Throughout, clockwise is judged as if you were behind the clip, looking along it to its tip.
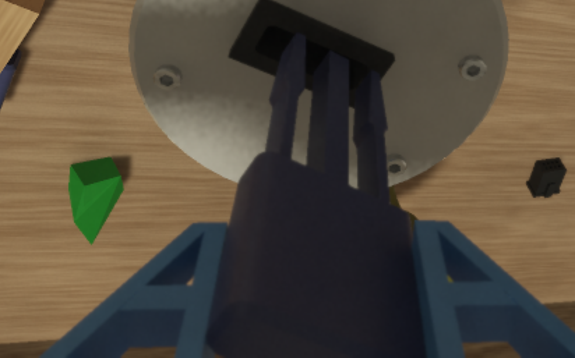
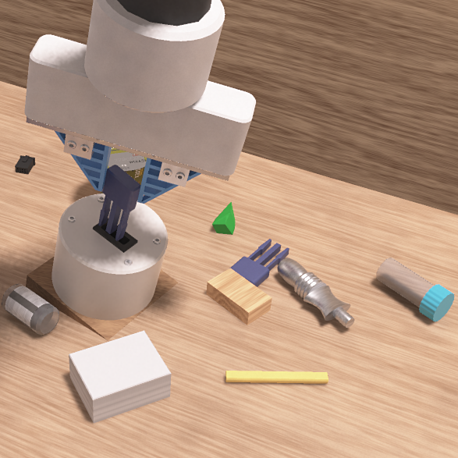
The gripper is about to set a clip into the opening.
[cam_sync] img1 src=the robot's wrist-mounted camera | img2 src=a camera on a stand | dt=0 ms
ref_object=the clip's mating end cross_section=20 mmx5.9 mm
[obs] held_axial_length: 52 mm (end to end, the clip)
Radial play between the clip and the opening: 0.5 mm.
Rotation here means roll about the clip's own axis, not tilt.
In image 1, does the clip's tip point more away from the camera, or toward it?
Away
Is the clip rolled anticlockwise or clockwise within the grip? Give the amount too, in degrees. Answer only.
30.0° clockwise
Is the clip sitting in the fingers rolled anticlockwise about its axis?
No
